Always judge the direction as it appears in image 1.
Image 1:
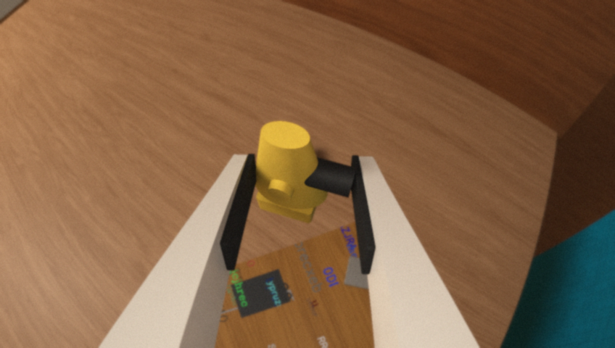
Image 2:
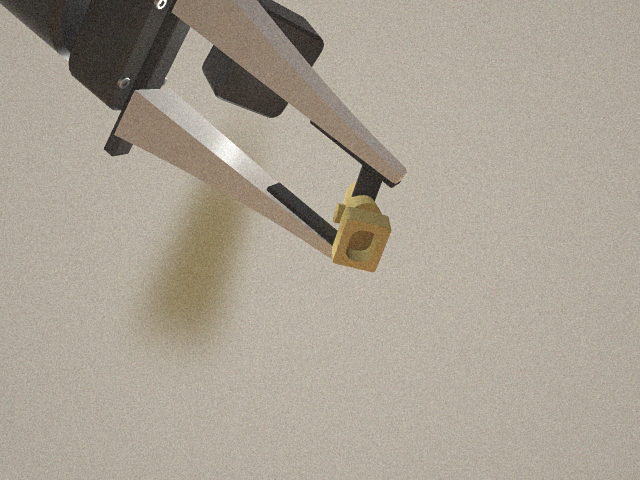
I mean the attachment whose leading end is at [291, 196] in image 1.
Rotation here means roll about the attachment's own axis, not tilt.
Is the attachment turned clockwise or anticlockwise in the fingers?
clockwise
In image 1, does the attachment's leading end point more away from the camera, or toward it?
away
